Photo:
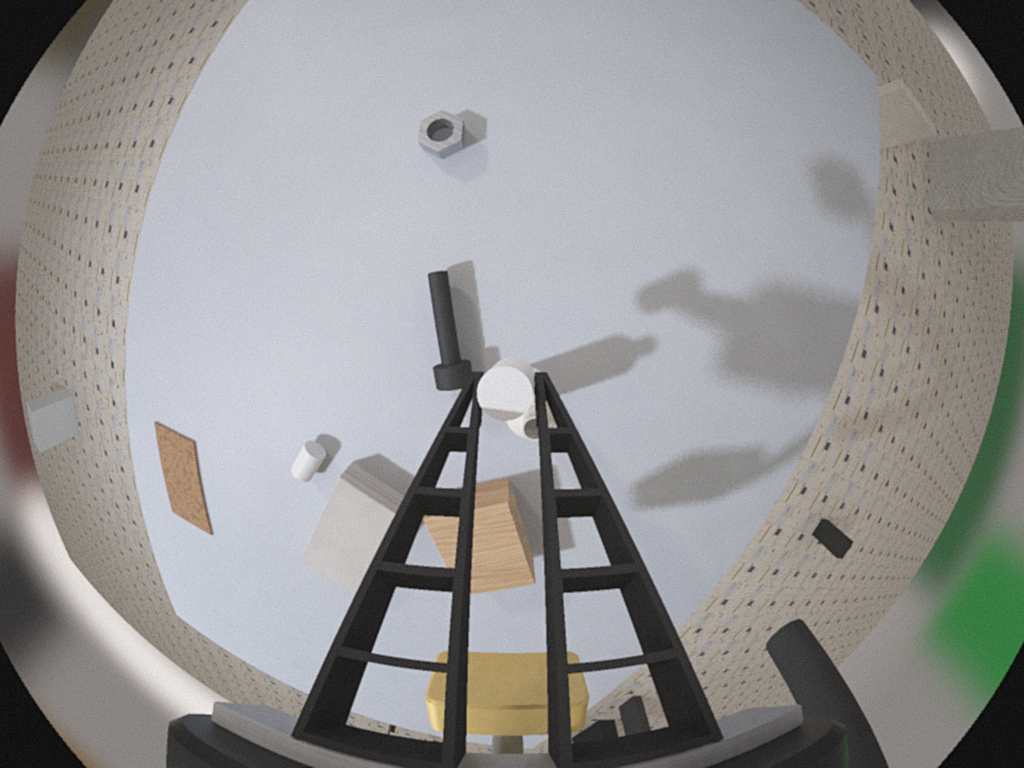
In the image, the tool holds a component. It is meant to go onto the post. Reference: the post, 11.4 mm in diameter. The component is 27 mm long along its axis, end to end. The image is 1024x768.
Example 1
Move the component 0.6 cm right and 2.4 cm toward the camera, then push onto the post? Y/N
No. That move goes the wrong way. Swing the component's rear end 5.0° right and 4.4° away from the camera, pivoting on its leading end. Shift the component 0.6 cm right and 2.4 cm away from the camera. Then guide it straight on.
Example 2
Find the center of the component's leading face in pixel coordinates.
[512, 379]
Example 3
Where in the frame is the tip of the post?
[534, 428]
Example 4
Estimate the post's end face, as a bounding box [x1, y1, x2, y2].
[521, 416, 548, 441]
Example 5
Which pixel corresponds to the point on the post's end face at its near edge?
[533, 416]
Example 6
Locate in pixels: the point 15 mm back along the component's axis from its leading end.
[508, 387]
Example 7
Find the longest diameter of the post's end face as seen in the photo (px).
27
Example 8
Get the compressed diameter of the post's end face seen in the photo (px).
25
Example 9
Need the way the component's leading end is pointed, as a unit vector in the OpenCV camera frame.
[0.09, -0.18, 0.98]
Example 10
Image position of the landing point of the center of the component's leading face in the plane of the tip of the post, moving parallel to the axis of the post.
[512, 375]
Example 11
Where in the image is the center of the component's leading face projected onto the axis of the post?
[535, 435]
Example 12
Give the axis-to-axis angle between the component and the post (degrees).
6.7
